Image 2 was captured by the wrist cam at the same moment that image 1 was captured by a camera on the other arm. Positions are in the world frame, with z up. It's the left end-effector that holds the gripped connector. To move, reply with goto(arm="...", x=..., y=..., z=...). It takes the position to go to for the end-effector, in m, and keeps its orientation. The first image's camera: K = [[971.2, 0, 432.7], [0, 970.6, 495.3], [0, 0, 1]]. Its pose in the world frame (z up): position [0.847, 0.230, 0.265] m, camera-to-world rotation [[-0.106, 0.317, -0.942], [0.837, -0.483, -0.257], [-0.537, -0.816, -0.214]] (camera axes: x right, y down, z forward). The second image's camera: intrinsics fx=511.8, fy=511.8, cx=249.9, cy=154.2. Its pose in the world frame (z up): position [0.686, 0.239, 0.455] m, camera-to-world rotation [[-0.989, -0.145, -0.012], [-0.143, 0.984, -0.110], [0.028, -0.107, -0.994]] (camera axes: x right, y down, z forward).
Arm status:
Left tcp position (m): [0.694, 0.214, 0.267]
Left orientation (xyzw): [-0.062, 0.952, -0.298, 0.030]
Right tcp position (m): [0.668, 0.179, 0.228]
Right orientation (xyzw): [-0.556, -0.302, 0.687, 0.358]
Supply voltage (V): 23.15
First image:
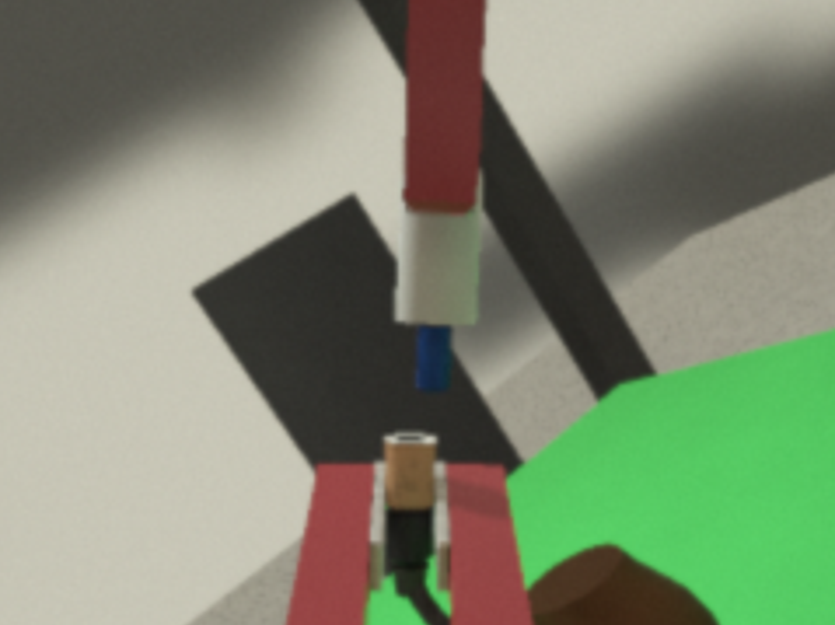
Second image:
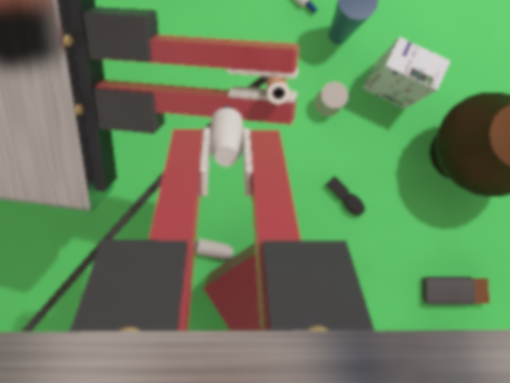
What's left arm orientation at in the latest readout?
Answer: [-0.062, 0.952, -0.298, 0.030]

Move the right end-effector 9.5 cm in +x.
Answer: goto(arm="right", x=0.763, y=0.179, z=0.228)
